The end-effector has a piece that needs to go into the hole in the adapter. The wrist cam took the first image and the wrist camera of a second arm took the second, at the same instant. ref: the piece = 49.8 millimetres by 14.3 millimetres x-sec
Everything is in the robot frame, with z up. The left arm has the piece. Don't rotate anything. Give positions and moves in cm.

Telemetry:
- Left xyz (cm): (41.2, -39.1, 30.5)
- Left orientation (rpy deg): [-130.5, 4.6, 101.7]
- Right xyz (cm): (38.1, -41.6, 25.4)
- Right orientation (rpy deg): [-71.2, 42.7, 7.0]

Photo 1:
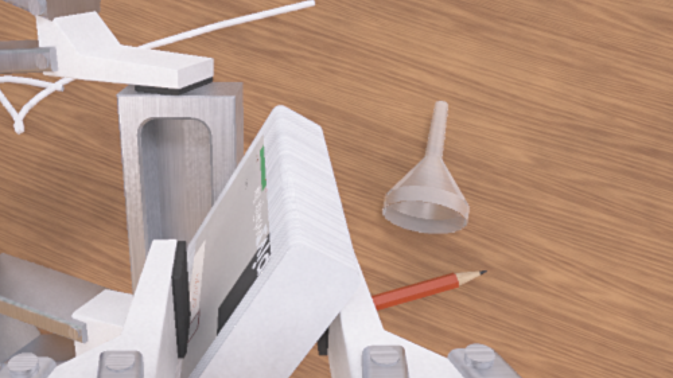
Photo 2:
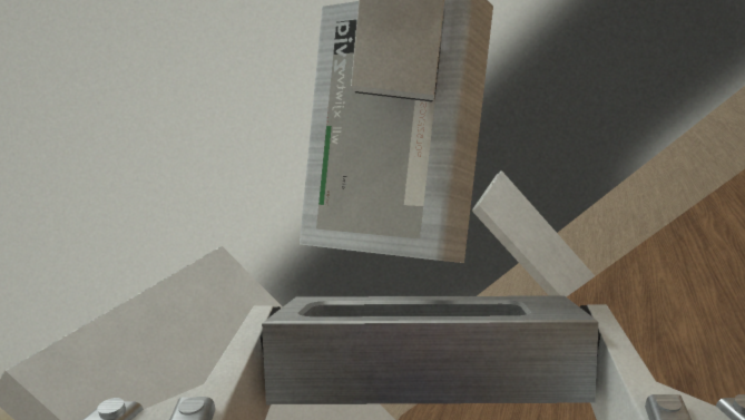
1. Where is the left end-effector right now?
(41.2, -39.1, 30.5)
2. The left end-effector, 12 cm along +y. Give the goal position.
(41.2, -27.1, 30.5)
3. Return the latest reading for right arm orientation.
[-71.2, 42.7, 7.0]
